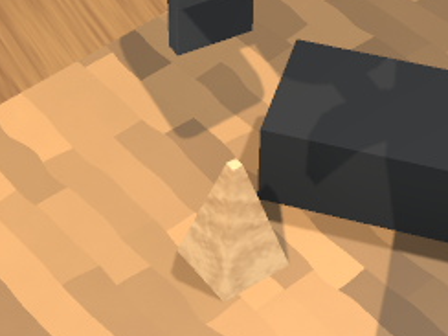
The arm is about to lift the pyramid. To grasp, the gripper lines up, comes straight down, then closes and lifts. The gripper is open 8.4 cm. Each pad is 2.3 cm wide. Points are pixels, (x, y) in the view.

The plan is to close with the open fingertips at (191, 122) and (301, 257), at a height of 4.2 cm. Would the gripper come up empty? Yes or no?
No
